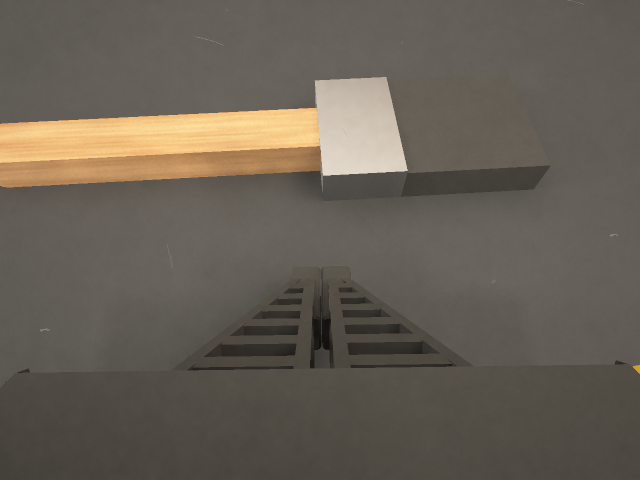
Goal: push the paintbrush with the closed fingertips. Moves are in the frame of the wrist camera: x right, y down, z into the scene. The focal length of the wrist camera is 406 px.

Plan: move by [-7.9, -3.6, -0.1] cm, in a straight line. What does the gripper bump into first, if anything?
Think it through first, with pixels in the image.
Path of the gripper's tip: [320, 280] to [29, 149]
Height above the table: 0.8 cm to 2.8 cm
Nothing is in the way.
Answer: Nothing

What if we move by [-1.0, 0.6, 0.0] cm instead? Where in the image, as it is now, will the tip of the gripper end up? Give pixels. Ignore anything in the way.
[283, 300]
